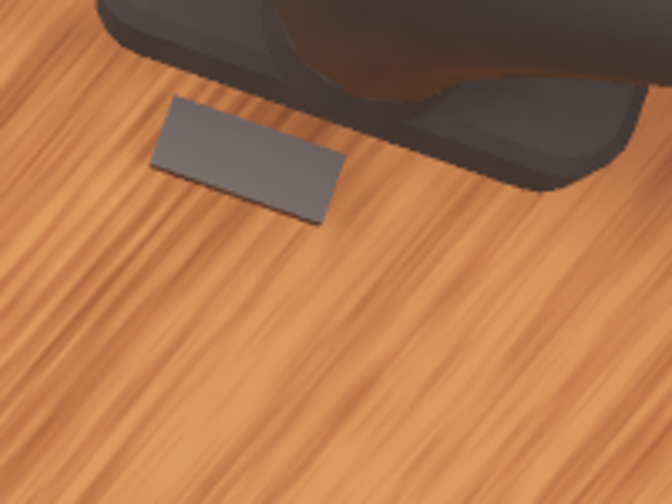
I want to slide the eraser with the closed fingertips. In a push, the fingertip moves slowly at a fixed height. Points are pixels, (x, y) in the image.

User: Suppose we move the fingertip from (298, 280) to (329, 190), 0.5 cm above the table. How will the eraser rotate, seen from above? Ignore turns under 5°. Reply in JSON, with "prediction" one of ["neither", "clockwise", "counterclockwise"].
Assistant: {"prediction": "counterclockwise"}
